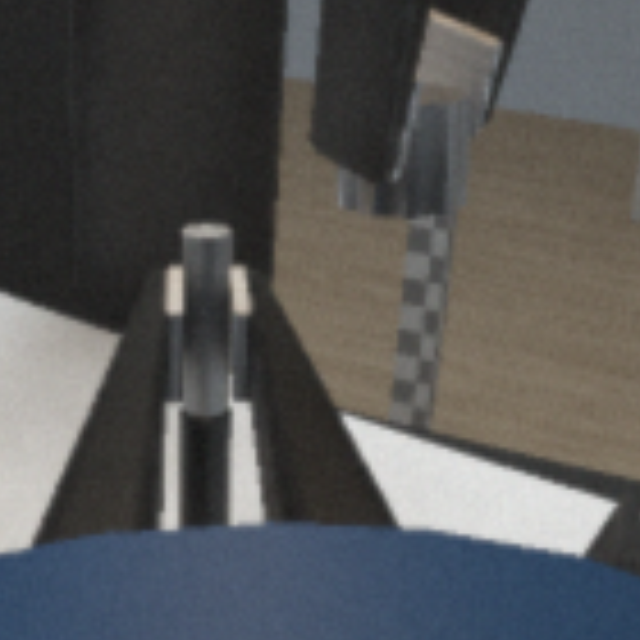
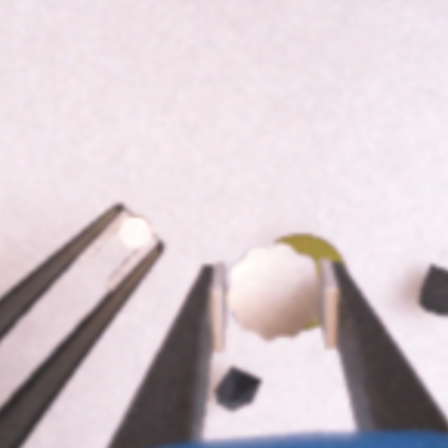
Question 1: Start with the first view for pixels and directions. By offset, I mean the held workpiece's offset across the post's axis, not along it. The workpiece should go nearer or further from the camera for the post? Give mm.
Nearer, 14 mm.

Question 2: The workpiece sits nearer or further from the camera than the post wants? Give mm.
Further, 14 mm.

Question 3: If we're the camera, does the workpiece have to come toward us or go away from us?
toward us

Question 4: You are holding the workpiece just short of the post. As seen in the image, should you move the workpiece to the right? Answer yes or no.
No

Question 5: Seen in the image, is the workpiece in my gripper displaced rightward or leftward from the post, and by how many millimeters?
Rightward, 27 mm

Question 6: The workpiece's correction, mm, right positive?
-27 mm
